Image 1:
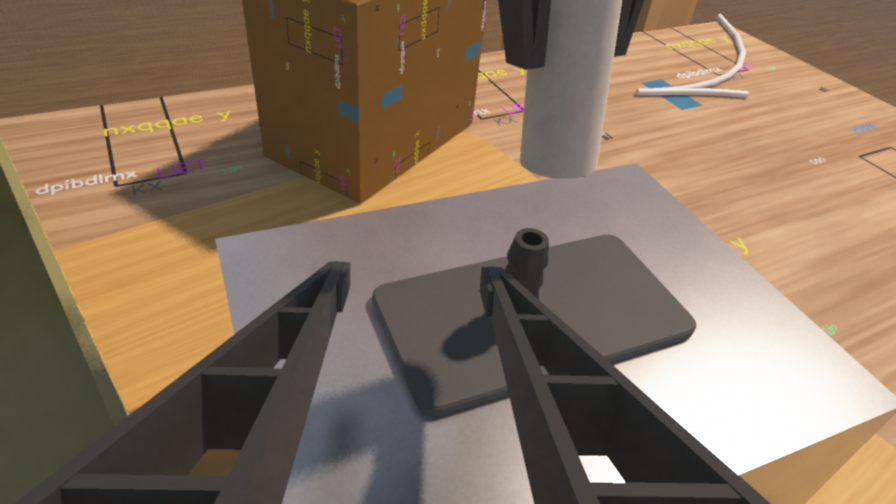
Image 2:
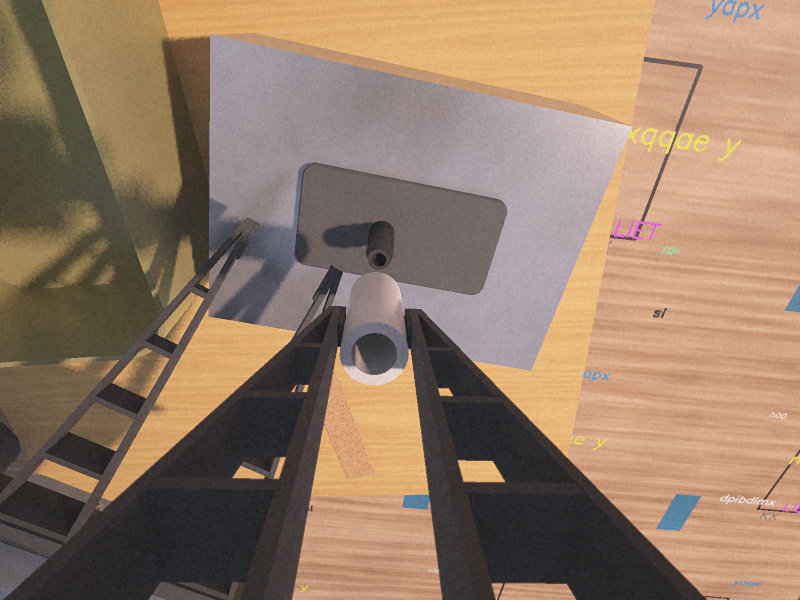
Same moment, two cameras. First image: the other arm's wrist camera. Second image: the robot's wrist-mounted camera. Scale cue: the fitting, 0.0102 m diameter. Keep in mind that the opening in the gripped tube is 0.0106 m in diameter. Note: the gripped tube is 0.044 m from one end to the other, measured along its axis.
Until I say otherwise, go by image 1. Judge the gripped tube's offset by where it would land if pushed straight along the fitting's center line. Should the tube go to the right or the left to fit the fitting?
It should go to the left.

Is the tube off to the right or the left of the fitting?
It's off to the right.

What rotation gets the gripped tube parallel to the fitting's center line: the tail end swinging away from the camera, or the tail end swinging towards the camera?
Towards

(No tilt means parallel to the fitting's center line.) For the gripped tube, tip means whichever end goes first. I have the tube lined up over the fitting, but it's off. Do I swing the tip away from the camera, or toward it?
Away from the camera.

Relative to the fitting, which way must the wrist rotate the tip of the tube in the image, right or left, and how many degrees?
Left, 6 degrees

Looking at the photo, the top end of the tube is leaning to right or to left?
left

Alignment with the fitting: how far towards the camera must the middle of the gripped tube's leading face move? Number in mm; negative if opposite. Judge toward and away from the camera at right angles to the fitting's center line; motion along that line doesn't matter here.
-1.7

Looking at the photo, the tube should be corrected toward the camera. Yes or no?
No
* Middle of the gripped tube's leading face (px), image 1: (557, 164)
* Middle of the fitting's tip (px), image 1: (532, 238)
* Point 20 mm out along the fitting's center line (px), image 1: (548, 167)
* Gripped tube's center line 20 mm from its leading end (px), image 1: (569, 66)
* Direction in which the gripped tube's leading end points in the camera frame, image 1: [-0.01, 0.86, 0.51]
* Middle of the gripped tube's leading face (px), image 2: (375, 296)
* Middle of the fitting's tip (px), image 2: (378, 259)
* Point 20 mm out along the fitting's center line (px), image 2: (376, 285)
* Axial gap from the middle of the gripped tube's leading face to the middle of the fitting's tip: 22.2 mm
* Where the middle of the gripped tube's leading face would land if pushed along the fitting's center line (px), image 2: (378, 266)
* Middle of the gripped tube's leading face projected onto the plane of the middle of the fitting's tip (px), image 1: (538, 244)

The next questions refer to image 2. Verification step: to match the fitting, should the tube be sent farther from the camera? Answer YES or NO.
NO

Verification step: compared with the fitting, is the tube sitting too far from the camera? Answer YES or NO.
YES
